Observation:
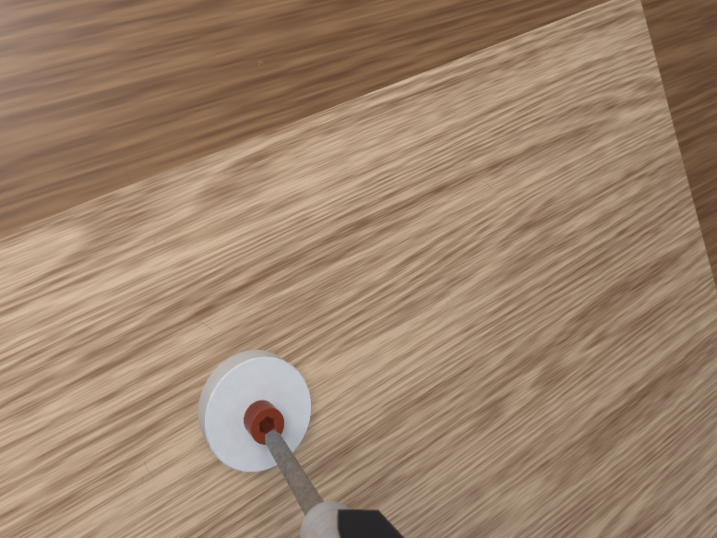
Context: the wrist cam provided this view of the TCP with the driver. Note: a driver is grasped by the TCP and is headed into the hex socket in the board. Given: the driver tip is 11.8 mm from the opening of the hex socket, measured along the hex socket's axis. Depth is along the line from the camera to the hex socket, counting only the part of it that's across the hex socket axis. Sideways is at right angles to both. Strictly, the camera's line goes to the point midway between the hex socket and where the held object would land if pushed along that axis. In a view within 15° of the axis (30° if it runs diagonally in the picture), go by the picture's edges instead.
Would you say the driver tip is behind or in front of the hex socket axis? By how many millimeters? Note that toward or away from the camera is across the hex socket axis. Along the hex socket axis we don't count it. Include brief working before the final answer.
Tip at [272, 437], hex socket at [267, 426]
Gap along the axis ≈ 11.8 mm
Pushed straight in, it lands at [262, 426]
Its miss has a component of 4.6 px toward the viewer
Scale that way ≈ 2.08 px/mm
Offset = 4.6 / 2.08 = 2.2 mm
Answer: in front, 2.2 mm
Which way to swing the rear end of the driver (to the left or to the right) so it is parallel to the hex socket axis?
right
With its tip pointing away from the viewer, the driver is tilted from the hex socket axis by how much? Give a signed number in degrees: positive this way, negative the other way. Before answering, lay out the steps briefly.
If it were straight, the driver would be seen about 33° from end-on
It's seen about 23° from end-on
Its rear end leans 33 - 23 = 10° toward the viewer, so its tip points away from the viewer
Answer: 10
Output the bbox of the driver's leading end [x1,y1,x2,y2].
[266, 430, 278, 445]
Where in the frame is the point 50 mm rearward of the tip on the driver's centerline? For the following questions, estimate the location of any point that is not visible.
[306, 495]
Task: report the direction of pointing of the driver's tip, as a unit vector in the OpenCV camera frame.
[-0.19, 0.08, 0.98]
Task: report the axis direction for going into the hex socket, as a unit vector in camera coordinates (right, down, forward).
[-0.35, 0.00, 0.94]
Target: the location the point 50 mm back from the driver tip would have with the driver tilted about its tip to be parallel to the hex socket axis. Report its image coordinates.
[331, 504]
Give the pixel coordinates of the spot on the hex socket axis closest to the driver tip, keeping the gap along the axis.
[278, 438]
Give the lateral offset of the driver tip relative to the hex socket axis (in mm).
2.8 mm
